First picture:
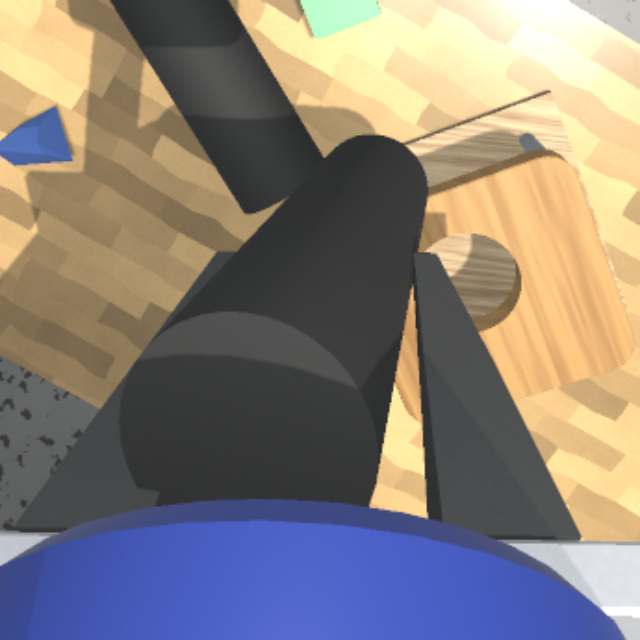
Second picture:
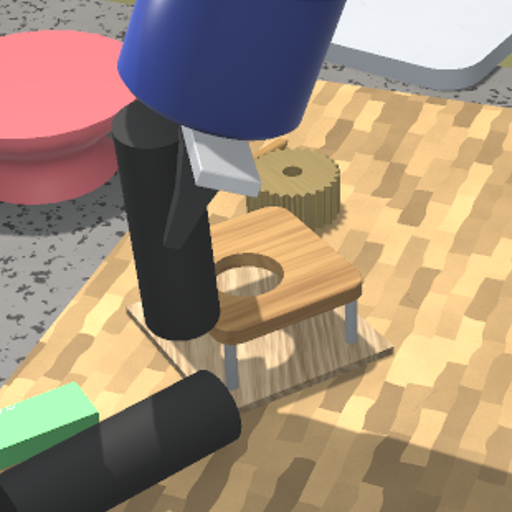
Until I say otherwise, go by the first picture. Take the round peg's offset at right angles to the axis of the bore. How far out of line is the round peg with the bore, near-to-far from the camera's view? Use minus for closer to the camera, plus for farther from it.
-32.2 mm

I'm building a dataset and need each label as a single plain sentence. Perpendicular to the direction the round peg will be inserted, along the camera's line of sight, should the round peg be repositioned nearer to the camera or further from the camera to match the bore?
It should be repositioned further from the camera.

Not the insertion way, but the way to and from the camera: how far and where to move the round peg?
32.2 mm farther from the camera

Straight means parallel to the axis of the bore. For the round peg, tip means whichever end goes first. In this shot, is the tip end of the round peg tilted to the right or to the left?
It's tilted to the right.

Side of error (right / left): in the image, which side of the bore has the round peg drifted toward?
Left

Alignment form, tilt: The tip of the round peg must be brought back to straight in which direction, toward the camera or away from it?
The tip must be brought back 5° toward the camera.
